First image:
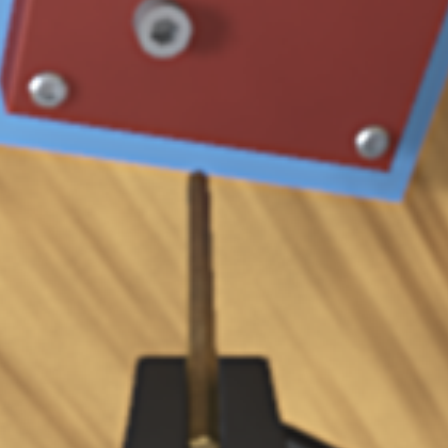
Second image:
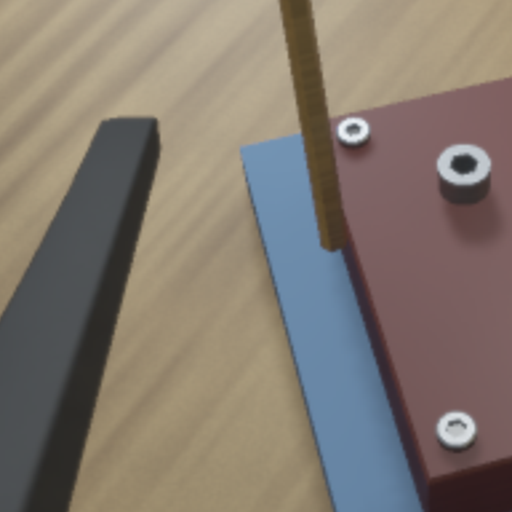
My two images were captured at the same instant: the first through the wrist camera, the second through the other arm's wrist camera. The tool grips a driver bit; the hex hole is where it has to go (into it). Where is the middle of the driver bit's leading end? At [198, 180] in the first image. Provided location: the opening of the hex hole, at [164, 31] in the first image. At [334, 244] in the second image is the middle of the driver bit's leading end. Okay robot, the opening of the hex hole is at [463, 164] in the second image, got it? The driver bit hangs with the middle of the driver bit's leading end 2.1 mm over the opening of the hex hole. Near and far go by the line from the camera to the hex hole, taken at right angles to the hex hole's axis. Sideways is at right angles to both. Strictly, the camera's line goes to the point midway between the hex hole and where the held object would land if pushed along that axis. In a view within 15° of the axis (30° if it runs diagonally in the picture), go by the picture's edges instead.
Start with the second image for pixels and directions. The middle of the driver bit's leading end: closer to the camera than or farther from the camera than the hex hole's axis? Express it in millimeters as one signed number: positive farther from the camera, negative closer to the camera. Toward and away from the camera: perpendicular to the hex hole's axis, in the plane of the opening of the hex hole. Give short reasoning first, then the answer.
The second image: leading end at [334, 244], hex hole at [463, 164]
The first image: leading end at [198, 180], hex hole at [164, 31]
Let g be the gap along the axis, d the offset away from the second image's camera, and s the offset to the right in the second image
s ≈ -19.0 mm
In the second image it looks -10.8 mm out along the axis: 0.66 g + 0.75 d + 0.05 s = -10.8
In the first image it looks 22.4 mm out along the axis: 0.39 g - 0.73 d - 0.56 s = 22.4
Solving: g = 2.1 mm, d = -15.0 mm
Answer: -15.0
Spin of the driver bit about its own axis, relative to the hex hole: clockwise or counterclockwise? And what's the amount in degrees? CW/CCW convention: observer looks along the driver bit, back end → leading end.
Hard to tell from this view: probably between 21 degrees clockwise and 9 degrees counterclockwise. I'd look again from closer, or from another side.
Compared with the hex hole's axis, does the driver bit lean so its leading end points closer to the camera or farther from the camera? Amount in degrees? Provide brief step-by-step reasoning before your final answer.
Leading end at [334, 244]
30 mm back along its center line: [304, 61]
If it were straight, that would be at [315, 90]
The difference has a component of 33.7 px farther from the camera
At about 5.73 px/mm, that's 33.7 / 5.73 = 5.9 mm
Its back end leans asin(5.9 / 30) = 11° that way, so its leading end points closer to the camera
Answer: 11 degrees closer
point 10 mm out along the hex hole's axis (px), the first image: [177, 57]
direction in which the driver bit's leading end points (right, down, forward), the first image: [0.00, -0.55, 0.84]
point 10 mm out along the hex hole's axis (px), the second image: [463, 116]
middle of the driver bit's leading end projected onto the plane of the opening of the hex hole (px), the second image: [335, 253]
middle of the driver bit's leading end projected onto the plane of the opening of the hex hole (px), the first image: [195, 174]
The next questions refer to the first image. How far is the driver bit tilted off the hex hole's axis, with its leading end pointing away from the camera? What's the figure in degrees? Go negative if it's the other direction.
+7
